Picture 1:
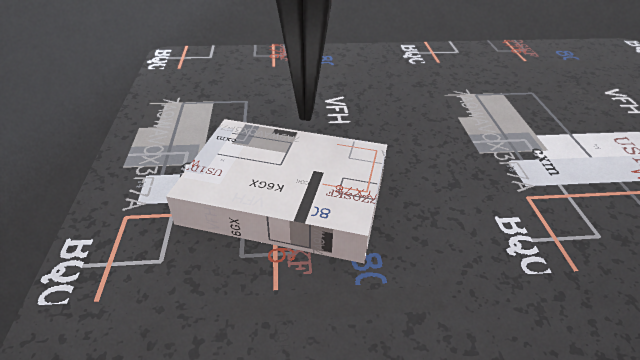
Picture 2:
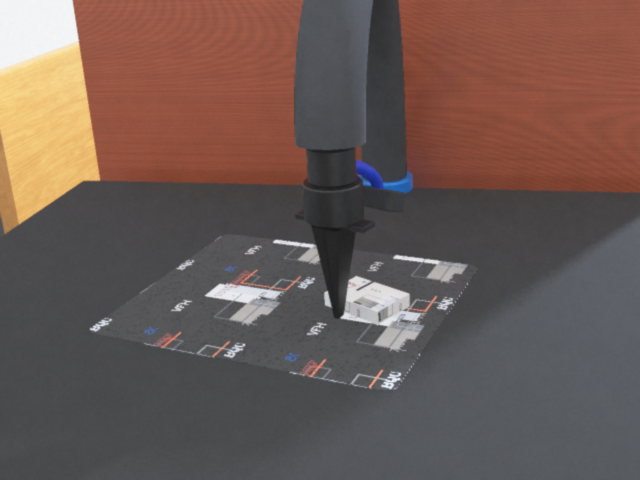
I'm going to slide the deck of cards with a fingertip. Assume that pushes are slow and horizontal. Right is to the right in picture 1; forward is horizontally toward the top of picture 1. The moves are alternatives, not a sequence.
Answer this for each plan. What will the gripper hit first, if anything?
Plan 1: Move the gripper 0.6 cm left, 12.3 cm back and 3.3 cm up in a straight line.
The deck of cards
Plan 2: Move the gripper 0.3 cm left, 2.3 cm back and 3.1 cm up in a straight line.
Nothing
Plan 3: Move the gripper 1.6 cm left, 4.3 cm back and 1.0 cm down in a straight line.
The deck of cards
